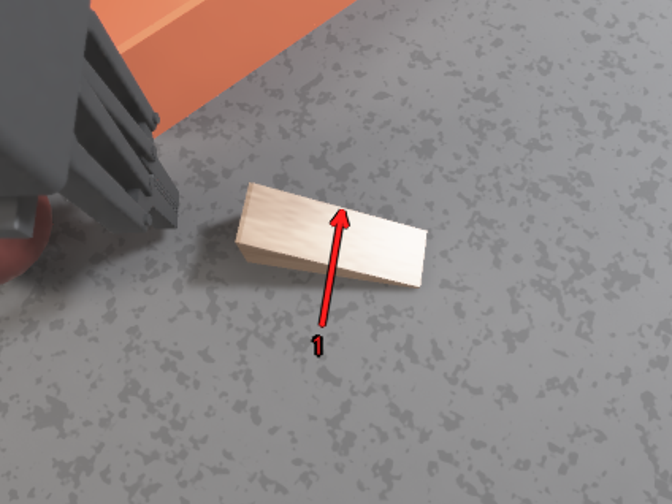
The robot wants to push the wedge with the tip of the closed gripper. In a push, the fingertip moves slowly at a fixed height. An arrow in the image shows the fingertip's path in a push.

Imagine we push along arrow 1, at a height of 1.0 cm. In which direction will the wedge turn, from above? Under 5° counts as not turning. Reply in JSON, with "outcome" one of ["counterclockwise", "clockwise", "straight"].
{"outcome": "counterclockwise"}

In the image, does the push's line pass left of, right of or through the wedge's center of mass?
Right of it

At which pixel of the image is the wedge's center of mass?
(313, 237)

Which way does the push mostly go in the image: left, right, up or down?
up
